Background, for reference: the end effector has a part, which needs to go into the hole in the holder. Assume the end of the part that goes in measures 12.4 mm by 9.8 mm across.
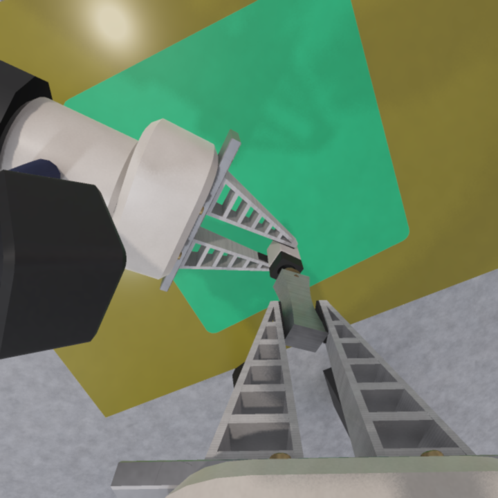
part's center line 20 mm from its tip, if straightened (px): x=293, y=296
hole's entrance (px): x=286, y=272
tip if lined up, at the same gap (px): x=291, y=294
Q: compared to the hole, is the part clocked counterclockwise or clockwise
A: counterclockwise
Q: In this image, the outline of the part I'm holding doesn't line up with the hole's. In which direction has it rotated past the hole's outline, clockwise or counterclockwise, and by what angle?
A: Counterclockwise, 8°.
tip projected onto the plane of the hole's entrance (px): x=284, y=252
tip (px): x=288, y=273
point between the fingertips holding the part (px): x=297, y=306
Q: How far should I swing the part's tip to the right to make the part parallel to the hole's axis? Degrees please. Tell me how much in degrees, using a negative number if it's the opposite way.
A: 1
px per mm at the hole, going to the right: 1.5
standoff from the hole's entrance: 22.3 mm
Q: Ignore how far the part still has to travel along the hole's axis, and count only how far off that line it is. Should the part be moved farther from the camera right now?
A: Yes
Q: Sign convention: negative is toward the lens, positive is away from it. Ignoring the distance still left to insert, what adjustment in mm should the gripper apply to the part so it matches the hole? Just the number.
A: 15.9
